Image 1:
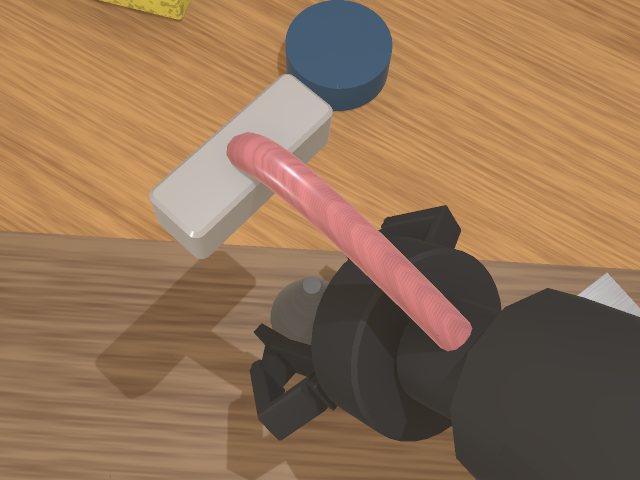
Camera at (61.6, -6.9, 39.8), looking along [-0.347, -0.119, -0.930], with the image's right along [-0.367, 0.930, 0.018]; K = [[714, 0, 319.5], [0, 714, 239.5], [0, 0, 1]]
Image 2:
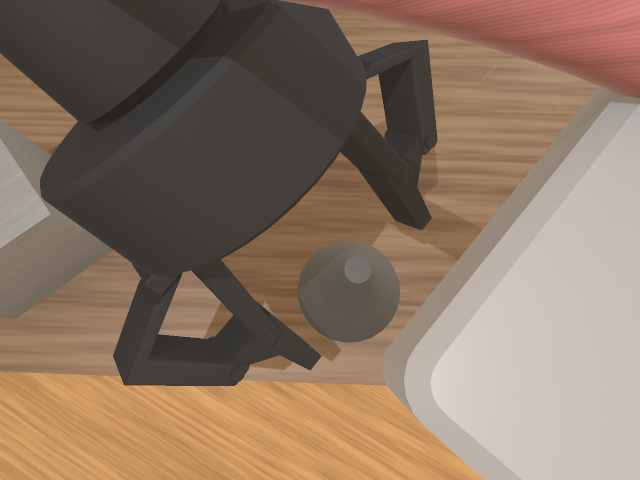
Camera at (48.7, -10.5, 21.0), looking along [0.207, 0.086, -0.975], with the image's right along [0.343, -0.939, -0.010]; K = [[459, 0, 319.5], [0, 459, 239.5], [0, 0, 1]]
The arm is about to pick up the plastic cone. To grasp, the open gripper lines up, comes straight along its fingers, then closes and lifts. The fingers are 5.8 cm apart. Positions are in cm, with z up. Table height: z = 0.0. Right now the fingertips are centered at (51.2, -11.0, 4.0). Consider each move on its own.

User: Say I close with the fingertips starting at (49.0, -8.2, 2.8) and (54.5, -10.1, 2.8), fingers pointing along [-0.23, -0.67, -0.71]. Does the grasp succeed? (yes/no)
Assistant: no

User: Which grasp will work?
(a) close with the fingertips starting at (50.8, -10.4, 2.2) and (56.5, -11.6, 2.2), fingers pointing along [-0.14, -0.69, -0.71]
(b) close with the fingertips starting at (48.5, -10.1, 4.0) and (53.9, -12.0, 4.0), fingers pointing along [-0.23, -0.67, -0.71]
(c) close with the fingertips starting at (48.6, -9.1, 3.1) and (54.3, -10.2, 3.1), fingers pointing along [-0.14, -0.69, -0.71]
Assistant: (b)

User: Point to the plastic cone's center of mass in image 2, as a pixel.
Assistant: (351, 285)

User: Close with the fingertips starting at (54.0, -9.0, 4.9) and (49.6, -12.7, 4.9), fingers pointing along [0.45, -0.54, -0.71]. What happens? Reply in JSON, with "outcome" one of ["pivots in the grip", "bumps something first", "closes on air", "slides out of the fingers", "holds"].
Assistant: {"outcome": "holds"}

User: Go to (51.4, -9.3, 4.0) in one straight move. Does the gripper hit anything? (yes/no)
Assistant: no
